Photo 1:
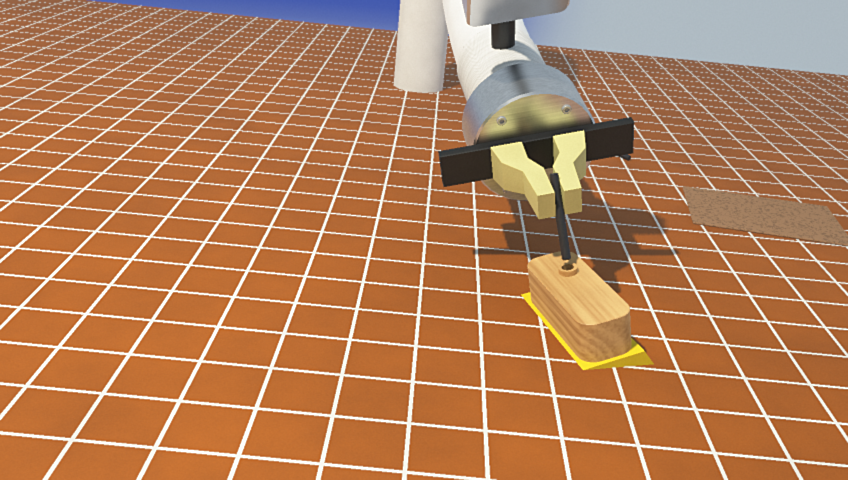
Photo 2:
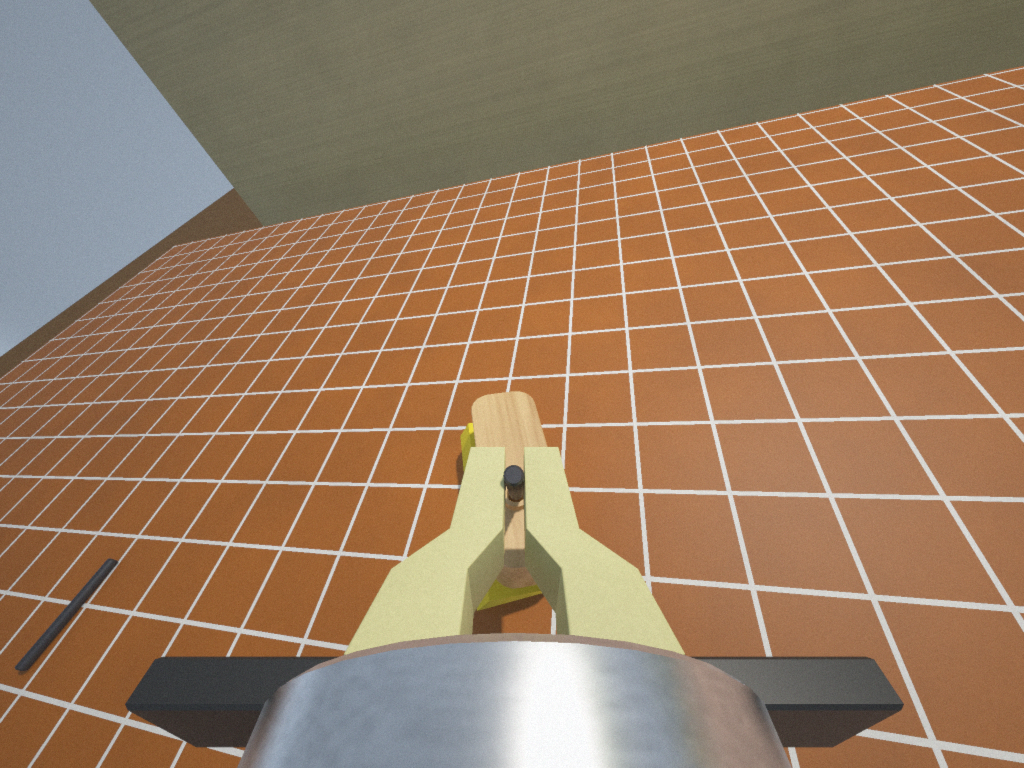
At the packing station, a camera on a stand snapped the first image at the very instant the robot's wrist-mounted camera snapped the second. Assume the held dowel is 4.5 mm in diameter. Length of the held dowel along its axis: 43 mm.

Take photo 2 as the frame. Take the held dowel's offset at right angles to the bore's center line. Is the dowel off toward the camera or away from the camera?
toward the camera

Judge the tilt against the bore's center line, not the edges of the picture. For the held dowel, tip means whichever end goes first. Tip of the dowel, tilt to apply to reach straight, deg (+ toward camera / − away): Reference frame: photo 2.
22°

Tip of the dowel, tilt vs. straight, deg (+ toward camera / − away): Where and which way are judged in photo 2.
-22°
